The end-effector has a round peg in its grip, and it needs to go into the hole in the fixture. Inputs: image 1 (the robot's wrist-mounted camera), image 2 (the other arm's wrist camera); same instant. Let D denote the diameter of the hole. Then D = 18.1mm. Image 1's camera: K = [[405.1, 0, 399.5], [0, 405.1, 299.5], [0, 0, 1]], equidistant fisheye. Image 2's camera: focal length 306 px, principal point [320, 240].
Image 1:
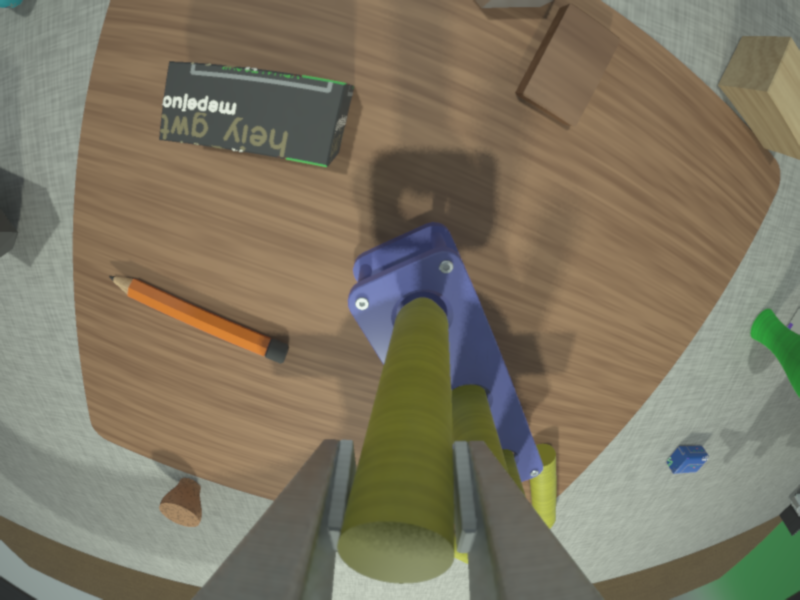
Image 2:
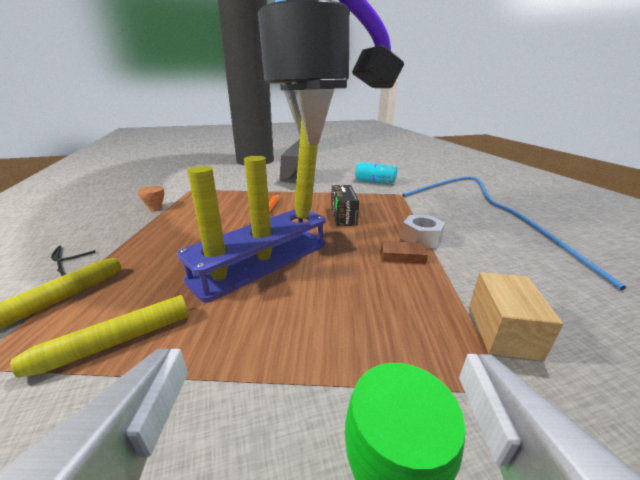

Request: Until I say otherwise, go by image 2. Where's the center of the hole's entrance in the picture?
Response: [300, 217]
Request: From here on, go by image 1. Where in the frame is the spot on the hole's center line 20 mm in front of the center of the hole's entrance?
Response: [427, 351]
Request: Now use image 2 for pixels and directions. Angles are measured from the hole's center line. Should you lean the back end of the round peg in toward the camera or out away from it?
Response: toward
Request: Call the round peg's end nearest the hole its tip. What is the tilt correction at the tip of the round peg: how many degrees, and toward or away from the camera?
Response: 9.0° away from the camera
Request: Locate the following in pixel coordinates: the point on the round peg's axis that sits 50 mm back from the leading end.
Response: [306, 165]
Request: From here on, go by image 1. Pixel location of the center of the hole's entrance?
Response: [422, 317]
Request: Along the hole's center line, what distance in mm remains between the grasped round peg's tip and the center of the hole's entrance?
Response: 1 mm
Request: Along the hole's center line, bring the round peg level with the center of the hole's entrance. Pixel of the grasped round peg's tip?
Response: [422, 311]
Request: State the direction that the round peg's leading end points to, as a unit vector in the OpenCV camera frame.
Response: [0.09, -0.34, 0.93]
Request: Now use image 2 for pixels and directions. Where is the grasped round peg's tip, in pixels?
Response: [302, 216]
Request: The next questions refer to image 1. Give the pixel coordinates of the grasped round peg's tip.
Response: [422, 313]
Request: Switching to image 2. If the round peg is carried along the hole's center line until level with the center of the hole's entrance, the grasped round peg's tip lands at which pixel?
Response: [302, 217]
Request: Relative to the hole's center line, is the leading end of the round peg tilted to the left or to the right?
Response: Left
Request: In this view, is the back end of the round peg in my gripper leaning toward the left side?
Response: No
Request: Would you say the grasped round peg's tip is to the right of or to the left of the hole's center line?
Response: Right
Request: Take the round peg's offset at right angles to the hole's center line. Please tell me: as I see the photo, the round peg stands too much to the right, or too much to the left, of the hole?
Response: Too much to the right
